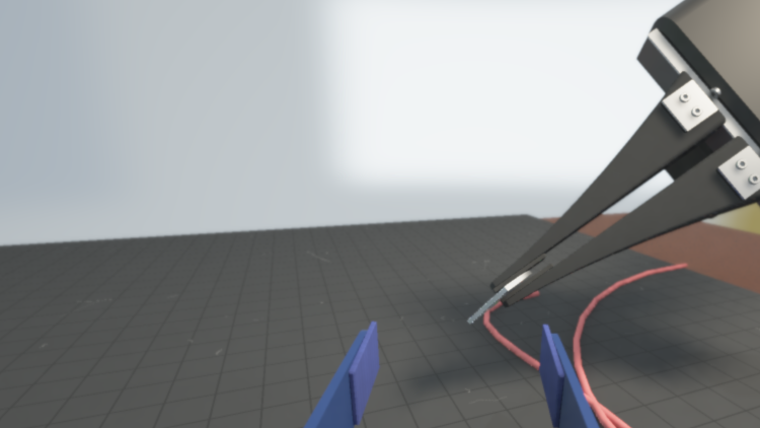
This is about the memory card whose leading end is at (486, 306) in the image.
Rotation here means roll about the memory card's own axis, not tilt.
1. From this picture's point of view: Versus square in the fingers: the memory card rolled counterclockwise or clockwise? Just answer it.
counterclockwise
